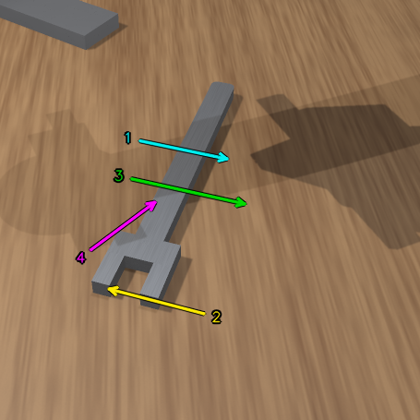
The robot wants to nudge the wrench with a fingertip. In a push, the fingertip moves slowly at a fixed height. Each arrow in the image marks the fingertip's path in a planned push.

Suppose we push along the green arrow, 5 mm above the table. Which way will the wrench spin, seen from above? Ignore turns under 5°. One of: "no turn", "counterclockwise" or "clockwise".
counterclockwise
